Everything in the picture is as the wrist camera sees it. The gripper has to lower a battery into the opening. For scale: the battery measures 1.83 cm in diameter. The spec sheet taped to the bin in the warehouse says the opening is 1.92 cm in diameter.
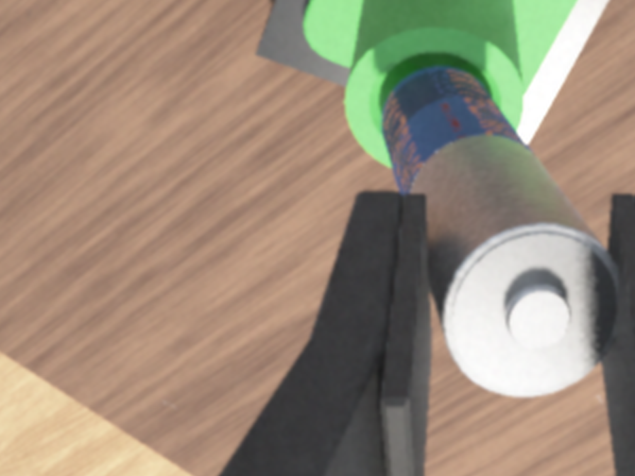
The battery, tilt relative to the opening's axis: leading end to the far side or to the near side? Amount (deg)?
far side, 18°
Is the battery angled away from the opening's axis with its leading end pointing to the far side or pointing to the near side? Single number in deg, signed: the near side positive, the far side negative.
-18
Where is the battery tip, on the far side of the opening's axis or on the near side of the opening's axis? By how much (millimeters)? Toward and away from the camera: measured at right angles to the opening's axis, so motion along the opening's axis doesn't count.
near side, 1.7 mm
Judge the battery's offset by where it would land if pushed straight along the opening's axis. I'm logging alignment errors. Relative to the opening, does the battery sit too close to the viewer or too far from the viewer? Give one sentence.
It sits too close to the viewer.
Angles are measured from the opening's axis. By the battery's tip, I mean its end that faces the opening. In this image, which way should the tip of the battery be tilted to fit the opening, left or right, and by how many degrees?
Right, 9 degrees
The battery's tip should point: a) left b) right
b
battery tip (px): (438, 122)
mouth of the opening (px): (435, 105)
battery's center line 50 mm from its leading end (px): (504, 250)
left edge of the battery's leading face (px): (380, 123)
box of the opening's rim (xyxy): [377, 56, 493, 152]
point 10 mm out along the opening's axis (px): (434, 140)
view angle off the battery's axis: 19°
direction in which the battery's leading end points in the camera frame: [-0.19, -0.22, 0.96]
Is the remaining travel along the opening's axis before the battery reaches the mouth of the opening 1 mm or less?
no
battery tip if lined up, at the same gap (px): (434, 130)
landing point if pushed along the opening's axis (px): (438, 97)
